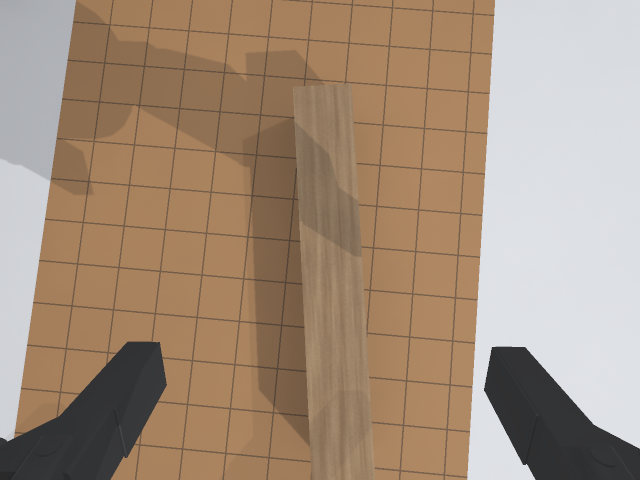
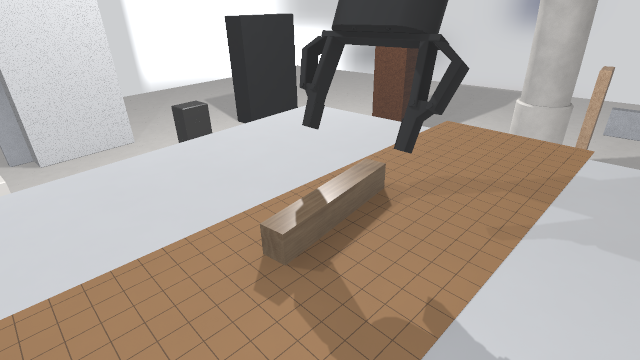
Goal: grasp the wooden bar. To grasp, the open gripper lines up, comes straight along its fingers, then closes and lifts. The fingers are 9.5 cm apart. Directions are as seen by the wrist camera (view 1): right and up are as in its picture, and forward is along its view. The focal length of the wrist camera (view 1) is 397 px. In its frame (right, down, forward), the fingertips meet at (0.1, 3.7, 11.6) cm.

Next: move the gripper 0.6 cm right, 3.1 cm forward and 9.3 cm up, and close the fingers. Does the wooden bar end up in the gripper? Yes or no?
No

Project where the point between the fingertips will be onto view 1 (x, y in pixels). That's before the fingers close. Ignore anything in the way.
(340, 89)

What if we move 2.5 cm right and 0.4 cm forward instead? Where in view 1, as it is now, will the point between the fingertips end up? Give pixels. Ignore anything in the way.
(406, 362)

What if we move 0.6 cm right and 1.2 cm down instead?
(344, 407)

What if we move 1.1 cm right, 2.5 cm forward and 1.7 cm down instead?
(354, 391)

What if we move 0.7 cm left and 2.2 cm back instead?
(297, 395)

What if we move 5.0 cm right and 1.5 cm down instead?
(494, 416)

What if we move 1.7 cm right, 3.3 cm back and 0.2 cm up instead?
(406, 405)

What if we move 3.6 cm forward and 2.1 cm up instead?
(322, 282)

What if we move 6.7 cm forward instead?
(322, 320)
